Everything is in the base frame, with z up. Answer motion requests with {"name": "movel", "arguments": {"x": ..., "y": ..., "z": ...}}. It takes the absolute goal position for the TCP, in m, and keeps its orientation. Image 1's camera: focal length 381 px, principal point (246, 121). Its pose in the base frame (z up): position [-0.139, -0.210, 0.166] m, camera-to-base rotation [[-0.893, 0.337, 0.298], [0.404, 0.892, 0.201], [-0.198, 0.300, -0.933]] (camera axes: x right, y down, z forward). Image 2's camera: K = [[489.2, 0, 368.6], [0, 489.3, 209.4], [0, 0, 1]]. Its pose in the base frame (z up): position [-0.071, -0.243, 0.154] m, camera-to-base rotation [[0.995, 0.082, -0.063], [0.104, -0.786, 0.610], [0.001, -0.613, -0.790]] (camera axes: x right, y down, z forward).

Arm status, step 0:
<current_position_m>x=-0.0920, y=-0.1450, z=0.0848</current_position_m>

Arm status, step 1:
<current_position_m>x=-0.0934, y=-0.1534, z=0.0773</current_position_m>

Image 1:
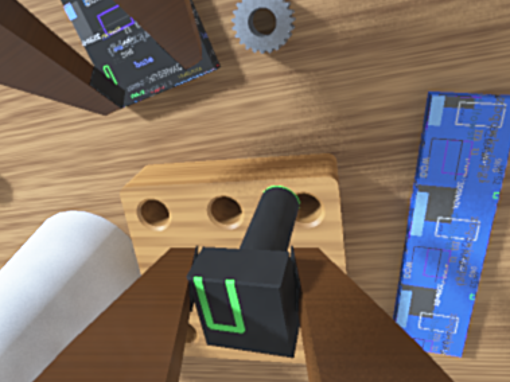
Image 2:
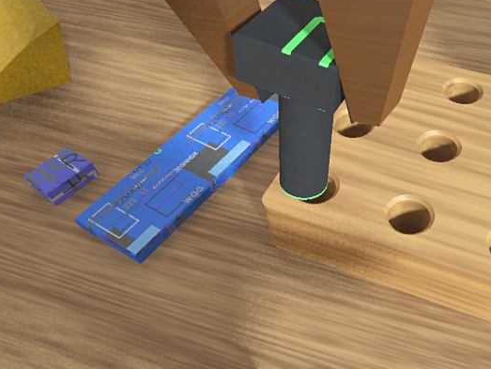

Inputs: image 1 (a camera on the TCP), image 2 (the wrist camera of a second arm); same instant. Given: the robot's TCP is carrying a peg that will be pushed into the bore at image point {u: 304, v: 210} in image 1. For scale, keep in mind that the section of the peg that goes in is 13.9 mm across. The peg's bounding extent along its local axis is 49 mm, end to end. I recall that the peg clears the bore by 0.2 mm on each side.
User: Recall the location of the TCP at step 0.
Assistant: x=-0.0920, y=-0.1450, z=0.0848
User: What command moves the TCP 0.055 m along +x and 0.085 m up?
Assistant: {"name": "movel", "arguments": {"x": -0.0384, "y": -0.1534, "z": 0.1623}}
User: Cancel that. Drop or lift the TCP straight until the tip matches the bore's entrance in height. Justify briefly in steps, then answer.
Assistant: Now at x=-0.0934, y=-0.1534, z=0.0773
Move by x=0.0000, y=0.0000, z=-0.0213
x: -0.0934 + 0.0000 = -0.0934
y: -0.1534 + 0.0000 = -0.1534
z: 0.0773 - 0.0213 = 0.0560
Final answer: {"name": "movel", "arguments": {"x": -0.0934, "y": -0.1534, "z": 0.0560}}
